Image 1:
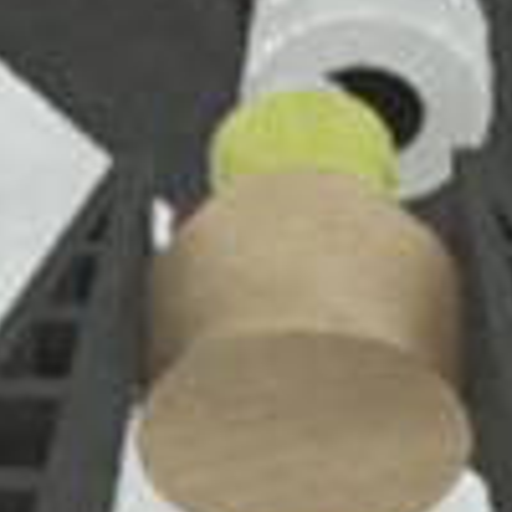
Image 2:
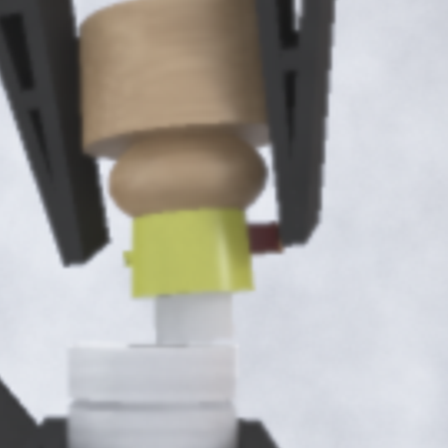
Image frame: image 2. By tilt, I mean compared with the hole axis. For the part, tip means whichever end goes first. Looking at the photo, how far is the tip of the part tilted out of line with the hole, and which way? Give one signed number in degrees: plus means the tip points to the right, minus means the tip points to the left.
4°
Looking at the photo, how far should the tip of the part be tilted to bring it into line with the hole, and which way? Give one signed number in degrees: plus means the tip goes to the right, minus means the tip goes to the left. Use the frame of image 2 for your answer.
-4°
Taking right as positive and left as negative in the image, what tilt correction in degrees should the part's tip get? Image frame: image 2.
-4°
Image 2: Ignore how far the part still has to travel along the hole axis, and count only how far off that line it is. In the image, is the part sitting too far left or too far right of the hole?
Right
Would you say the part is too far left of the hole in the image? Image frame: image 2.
No
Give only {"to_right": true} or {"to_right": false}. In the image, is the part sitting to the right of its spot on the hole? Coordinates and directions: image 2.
{"to_right": true}
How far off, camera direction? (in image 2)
1.7 mm too close to the camera.
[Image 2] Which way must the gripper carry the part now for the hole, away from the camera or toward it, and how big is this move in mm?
Away from the camera, 1.7 mm.
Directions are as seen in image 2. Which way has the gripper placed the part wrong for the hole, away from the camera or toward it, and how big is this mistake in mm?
Toward the camera, 1.7 mm.
